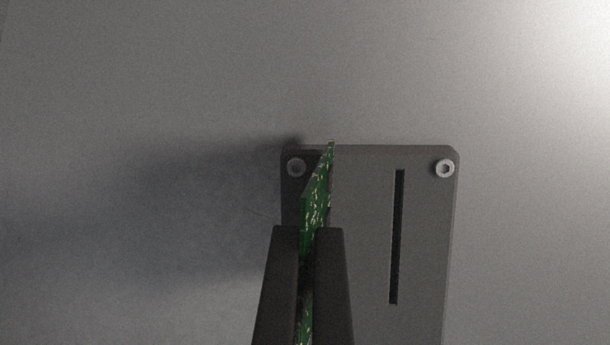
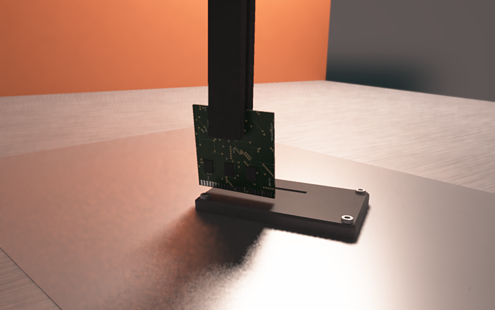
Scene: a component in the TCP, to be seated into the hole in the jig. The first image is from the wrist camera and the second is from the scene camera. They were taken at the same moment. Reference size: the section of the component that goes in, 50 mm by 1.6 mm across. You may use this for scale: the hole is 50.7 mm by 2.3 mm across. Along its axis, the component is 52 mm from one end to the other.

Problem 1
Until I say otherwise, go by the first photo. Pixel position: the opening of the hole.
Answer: (395, 240)

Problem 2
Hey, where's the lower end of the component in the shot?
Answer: (328, 211)

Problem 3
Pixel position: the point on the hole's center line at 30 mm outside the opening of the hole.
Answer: (408, 284)

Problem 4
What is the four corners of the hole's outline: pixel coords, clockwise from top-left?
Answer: (395, 170), (402, 170), (395, 304), (388, 304)

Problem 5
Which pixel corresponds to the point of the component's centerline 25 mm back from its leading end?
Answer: (316, 244)

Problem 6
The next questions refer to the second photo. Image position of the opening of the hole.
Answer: (267, 186)

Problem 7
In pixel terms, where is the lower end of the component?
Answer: (235, 191)

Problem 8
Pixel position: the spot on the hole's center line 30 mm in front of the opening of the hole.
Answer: (268, 141)

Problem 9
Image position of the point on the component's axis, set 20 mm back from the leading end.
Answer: (234, 160)

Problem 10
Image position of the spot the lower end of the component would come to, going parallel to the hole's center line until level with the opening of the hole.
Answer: (235, 195)

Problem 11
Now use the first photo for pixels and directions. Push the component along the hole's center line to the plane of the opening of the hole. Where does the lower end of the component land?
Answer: (328, 208)

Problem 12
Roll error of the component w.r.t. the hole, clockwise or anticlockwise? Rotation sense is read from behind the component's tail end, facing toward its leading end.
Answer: clockwise

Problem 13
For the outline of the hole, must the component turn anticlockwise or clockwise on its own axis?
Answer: anticlockwise

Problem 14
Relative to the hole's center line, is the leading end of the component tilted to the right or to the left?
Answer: right

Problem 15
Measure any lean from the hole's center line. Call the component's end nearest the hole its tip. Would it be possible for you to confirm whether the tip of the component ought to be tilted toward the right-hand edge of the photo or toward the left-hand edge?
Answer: It ought to be tilted toward the left-hand edge.

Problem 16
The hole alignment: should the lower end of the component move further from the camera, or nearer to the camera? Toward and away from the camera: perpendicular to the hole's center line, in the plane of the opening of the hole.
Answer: further

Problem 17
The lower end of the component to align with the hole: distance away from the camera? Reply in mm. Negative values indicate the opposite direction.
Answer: 15.9

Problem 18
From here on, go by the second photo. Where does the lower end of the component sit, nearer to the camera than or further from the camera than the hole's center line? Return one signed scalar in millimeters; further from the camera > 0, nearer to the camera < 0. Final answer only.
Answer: -17.4

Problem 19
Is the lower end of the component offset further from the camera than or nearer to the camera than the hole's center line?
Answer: nearer
